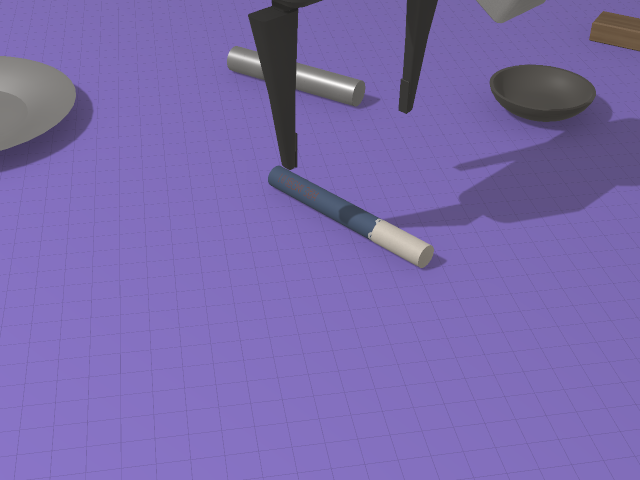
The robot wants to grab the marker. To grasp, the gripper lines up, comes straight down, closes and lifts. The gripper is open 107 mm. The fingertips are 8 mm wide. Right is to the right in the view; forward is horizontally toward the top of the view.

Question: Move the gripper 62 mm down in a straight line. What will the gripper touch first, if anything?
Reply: The table
